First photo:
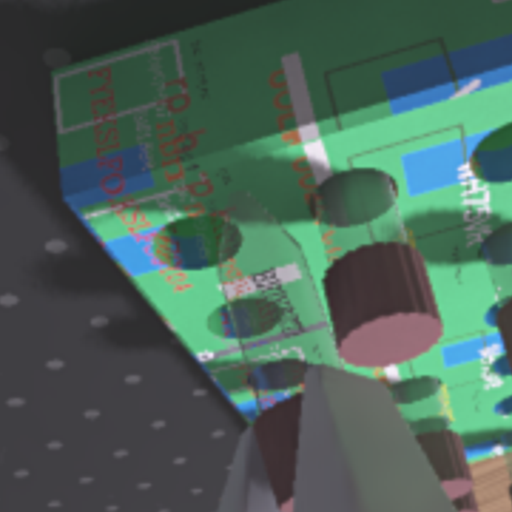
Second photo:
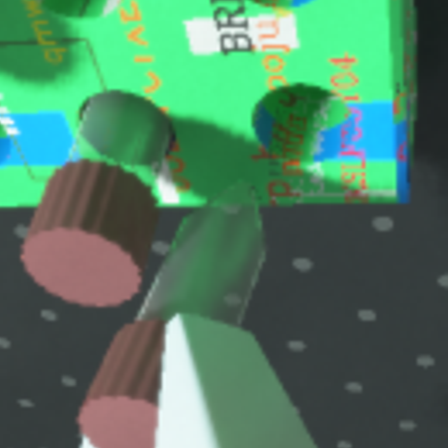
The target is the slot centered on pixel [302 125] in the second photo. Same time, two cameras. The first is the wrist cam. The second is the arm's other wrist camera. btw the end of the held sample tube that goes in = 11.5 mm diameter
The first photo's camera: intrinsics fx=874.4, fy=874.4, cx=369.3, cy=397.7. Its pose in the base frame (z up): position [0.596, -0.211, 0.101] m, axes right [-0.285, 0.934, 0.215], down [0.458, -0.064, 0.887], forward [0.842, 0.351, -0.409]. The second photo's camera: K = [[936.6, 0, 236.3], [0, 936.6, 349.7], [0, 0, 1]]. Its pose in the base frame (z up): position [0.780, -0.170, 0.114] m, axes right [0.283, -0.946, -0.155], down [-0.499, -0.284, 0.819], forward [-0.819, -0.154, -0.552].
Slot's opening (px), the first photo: (197, 243)
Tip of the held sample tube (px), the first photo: (238, 196)
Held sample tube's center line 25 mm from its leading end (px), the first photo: (293, 362)
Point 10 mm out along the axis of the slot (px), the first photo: (206, 301)
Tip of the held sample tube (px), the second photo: (243, 189)
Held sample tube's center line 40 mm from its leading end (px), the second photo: (149, 420)
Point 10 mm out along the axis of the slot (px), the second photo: (293, 182)
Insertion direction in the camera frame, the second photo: [0.16, -0.82, 0.55]
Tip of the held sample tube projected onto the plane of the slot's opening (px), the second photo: (245, 180)
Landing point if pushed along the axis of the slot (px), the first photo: (236, 186)
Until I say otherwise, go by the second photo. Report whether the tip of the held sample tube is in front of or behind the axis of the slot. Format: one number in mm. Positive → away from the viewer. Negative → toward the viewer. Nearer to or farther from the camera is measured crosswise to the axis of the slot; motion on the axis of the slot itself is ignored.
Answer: 11.8
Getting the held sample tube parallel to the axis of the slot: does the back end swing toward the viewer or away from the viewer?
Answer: Away
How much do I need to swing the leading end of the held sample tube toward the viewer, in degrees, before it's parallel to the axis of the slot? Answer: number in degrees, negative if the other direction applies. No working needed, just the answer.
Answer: 5
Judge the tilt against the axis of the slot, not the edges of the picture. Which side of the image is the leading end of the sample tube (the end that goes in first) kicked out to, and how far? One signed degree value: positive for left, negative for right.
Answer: -7°
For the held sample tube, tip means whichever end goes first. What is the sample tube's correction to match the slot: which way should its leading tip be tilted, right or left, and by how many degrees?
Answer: Left, 7 degrees
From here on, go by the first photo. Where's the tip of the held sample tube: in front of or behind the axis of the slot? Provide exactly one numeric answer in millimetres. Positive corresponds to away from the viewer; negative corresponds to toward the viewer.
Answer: -11.4
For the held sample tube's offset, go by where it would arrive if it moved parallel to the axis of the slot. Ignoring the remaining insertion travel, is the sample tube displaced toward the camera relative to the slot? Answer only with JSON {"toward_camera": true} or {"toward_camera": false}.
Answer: {"toward_camera": true}
